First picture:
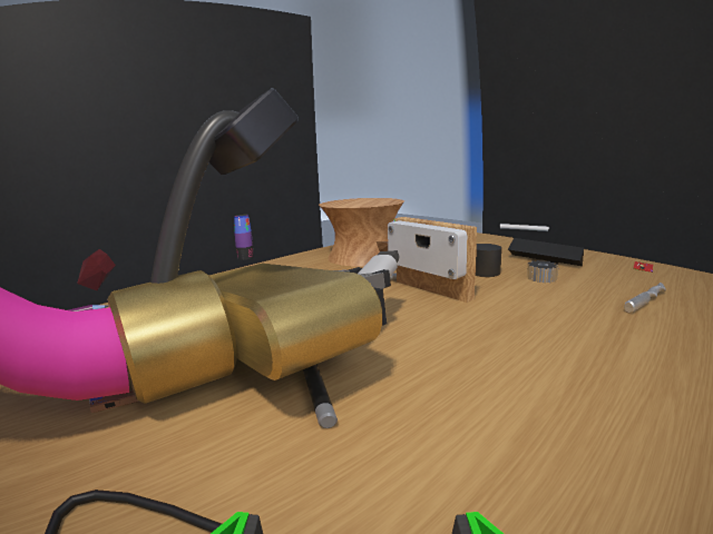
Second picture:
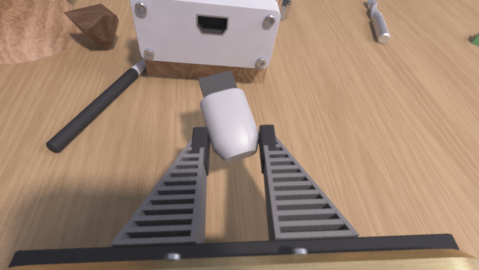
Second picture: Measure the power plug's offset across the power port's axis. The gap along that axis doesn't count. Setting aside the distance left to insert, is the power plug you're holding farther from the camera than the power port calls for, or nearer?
Farther
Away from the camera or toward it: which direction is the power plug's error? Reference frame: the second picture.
Away from the camera.
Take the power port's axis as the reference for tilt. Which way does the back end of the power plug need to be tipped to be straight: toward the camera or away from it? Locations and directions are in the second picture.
The back end needs to be tipped toward the camera.
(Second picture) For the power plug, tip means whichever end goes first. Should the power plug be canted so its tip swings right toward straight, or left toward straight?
Right
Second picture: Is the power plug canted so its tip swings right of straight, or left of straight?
Left
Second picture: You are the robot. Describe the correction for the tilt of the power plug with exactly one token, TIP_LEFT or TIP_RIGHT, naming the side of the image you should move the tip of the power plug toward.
TIP_RIGHT
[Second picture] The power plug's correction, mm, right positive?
-2.8 mm
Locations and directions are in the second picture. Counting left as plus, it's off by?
-2.8 mm
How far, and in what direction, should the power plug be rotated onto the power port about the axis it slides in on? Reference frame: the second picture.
7 degrees clockwise
